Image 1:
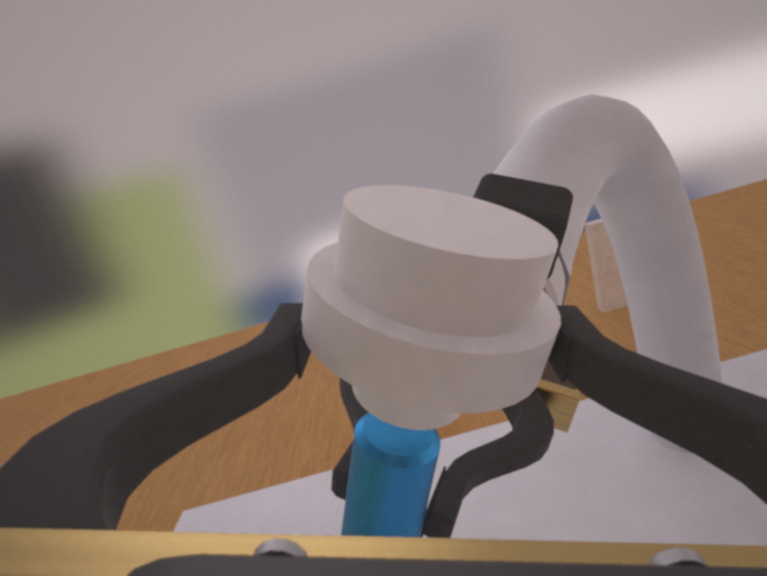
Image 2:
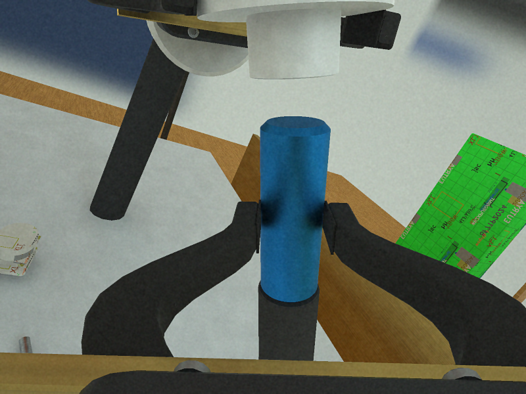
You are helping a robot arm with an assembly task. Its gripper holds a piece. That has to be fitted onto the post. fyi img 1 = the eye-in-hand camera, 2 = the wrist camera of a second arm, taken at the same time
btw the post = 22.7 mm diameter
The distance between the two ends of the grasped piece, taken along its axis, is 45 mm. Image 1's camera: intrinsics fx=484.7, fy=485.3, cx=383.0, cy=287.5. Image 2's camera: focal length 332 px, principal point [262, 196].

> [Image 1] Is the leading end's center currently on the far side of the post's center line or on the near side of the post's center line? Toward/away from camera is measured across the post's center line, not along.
near side

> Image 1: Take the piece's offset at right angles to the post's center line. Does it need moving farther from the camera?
Yes.

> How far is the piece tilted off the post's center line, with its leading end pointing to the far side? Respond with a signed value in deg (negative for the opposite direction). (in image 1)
1

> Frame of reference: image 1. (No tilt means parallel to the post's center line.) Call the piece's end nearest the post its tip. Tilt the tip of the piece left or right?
Right

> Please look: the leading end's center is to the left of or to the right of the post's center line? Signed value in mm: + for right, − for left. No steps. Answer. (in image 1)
0.4

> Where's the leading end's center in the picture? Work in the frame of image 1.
[407, 391]

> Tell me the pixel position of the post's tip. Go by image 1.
[398, 429]

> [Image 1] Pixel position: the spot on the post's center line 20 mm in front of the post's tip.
[410, 364]

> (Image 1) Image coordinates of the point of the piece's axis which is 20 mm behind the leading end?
[424, 320]

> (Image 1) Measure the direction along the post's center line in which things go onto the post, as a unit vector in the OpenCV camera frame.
[-0.13, 0.91, 0.40]

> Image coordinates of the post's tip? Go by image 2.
[295, 121]

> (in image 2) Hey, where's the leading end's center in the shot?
[293, 75]

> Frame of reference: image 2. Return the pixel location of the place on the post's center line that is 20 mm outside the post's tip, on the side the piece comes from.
[298, 54]

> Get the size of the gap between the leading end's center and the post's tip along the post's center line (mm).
14.0

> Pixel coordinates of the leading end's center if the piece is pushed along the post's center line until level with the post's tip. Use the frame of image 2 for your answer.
[291, 120]

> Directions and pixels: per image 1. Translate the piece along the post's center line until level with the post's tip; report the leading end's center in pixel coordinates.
[399, 436]
